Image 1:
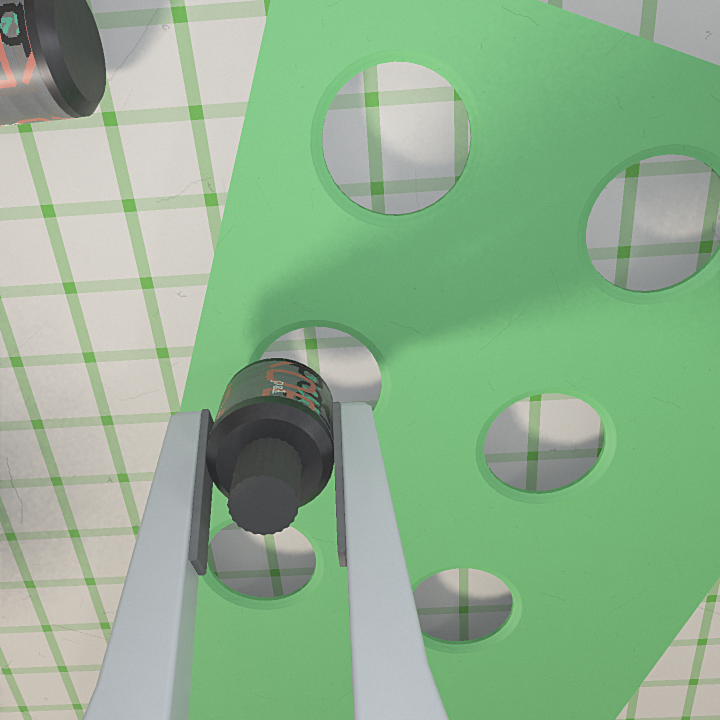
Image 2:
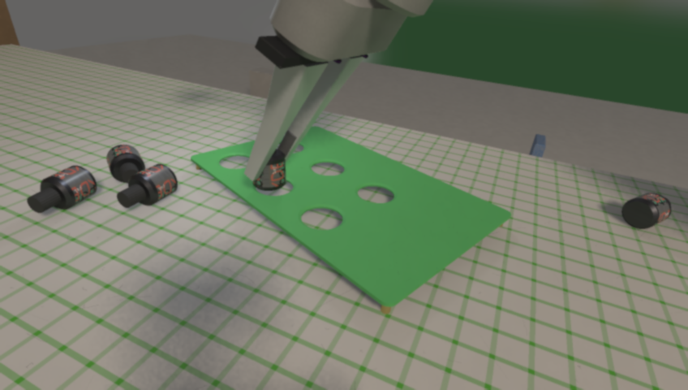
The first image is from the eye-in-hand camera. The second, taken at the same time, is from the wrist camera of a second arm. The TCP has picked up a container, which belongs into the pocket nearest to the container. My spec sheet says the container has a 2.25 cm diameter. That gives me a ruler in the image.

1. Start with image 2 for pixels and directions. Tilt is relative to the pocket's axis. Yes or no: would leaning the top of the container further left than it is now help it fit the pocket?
no
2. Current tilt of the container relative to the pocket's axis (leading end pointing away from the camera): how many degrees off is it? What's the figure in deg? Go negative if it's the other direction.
-4.9
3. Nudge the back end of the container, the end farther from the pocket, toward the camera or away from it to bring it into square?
Toward the camera
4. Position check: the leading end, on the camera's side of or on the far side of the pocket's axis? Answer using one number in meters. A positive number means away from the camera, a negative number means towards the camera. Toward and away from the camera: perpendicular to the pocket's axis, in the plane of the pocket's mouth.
-0.0074
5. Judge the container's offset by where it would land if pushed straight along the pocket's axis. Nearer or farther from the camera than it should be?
nearer
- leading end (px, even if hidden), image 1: (278, 404)
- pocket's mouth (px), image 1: (318, 386)
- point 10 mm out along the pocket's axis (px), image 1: (314, 411)
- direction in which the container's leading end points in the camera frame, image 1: [-0.04, -0.39, 0.92]
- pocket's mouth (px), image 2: (274, 185)
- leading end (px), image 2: (269, 185)
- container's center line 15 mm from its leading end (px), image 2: (268, 164)
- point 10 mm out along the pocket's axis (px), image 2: (274, 172)
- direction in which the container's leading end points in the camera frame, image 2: [-0.03, 0.91, 0.42]
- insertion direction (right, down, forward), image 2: [-0.07, 0.87, 0.49]
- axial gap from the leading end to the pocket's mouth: 0.0039 m
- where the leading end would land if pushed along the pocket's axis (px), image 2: (269, 190)
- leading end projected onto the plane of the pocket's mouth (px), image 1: (281, 395)
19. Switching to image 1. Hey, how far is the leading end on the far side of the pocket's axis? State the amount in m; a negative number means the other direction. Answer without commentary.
0.0035
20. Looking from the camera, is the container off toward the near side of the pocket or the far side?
Far side
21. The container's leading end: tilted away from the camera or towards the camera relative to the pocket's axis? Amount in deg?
away, 4.9 degrees
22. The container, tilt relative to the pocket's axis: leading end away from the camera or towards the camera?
away
